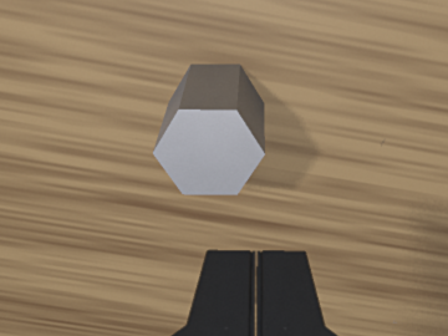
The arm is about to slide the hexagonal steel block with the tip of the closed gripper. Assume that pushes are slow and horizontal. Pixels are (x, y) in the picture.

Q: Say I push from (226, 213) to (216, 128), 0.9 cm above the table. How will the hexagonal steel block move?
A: It slides along with almost no turn.

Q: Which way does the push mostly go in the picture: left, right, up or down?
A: up
